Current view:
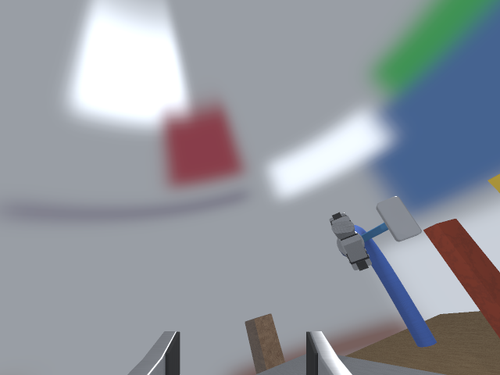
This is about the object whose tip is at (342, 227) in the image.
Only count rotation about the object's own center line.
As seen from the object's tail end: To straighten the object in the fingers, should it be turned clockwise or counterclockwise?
Clockwise
